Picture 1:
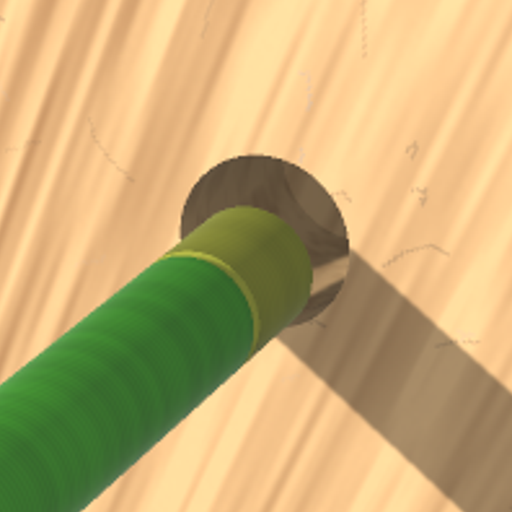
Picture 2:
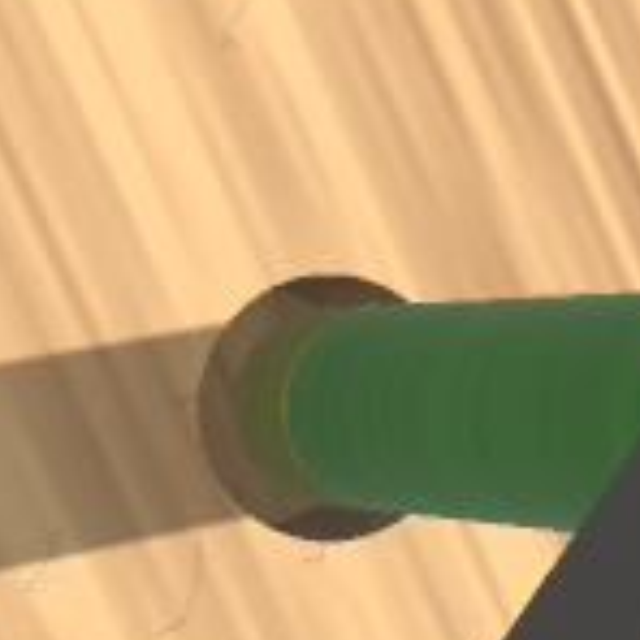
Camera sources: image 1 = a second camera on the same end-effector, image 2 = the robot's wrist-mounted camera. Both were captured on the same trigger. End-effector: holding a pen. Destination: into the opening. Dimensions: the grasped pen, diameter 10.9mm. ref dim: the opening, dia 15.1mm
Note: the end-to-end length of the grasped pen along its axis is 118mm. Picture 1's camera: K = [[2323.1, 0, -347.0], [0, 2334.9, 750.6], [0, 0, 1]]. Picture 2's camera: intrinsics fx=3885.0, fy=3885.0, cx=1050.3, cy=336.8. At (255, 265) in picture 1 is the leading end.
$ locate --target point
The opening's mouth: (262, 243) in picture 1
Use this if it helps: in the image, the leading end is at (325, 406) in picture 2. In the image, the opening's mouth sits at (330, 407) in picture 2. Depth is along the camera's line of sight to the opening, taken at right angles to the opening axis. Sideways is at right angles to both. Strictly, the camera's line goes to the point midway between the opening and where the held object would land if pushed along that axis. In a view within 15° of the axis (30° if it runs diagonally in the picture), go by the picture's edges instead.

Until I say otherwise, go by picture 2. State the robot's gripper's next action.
It's lined up and straight, so push it straight in.
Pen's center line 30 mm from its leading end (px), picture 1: (78, 415)
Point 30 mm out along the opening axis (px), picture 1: (87, 390)
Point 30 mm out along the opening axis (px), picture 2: (499, 411)
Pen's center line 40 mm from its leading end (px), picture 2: (564, 413)
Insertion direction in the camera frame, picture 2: [-0.44, 0.01, 0.90]
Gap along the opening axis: 0.0027 m
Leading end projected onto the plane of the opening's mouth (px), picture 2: (312, 405)
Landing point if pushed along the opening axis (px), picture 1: (269, 253)
